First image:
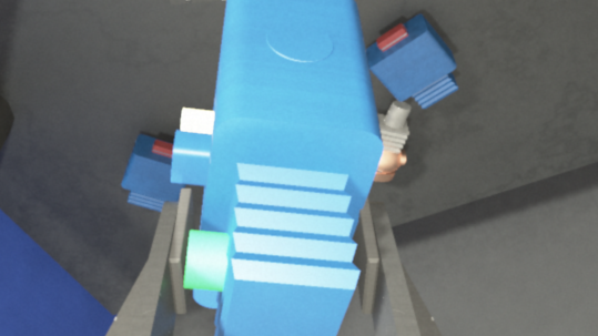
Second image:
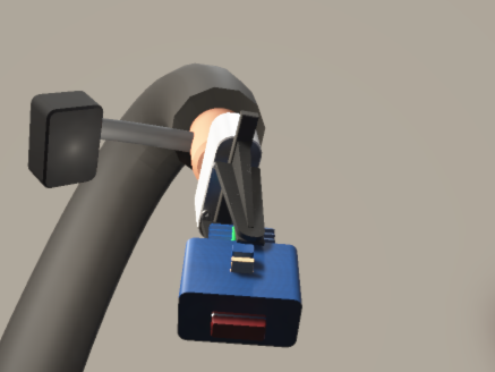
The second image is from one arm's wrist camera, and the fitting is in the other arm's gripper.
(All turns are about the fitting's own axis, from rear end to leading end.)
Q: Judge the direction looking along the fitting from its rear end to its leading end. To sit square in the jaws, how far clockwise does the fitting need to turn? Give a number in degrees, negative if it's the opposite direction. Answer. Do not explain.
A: -9
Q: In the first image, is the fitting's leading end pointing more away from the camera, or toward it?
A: away
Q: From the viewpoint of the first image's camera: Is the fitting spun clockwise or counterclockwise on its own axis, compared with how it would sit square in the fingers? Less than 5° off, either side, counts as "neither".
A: clockwise
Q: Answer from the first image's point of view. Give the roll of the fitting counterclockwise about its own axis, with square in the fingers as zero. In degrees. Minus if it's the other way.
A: -9
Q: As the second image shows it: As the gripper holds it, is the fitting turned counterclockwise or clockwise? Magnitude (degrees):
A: 9° counterclockwise
